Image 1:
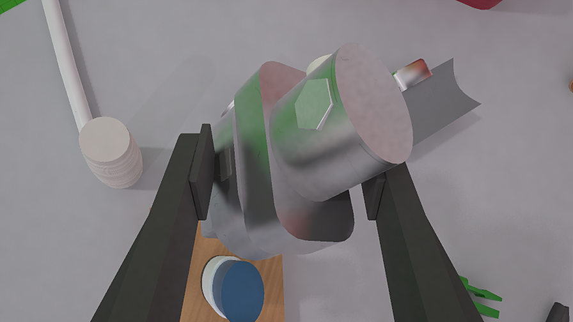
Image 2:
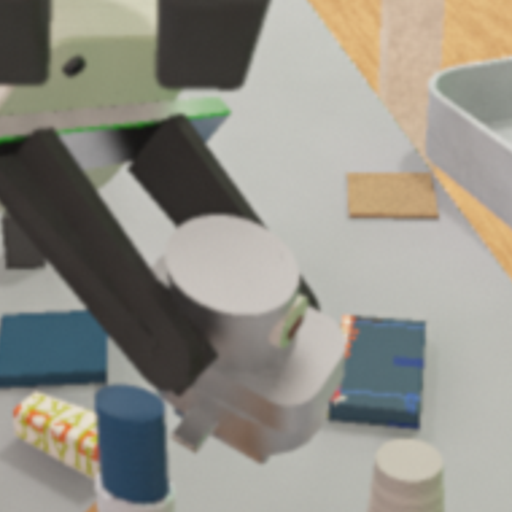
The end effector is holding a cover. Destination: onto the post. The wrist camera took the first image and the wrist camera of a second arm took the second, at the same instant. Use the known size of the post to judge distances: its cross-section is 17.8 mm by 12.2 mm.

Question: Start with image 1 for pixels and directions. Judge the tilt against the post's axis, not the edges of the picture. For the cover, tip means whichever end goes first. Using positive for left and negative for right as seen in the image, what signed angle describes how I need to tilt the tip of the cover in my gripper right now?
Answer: -21°
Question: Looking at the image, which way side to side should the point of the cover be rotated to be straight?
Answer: Right
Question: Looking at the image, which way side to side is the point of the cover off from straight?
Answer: Left
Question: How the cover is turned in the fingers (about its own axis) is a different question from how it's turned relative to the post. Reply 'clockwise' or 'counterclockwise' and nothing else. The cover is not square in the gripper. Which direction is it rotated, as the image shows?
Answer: counterclockwise
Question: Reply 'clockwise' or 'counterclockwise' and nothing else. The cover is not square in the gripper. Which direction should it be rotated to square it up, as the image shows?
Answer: clockwise
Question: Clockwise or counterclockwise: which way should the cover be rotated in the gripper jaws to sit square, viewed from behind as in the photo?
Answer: Clockwise
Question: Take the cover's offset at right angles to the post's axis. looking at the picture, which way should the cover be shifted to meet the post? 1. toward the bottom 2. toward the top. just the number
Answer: 1
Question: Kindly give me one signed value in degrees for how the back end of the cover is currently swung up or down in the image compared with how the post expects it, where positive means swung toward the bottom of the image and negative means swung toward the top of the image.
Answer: -13°
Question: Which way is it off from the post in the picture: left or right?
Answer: Left
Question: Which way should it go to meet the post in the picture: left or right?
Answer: Right
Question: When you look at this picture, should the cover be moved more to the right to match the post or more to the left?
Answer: right
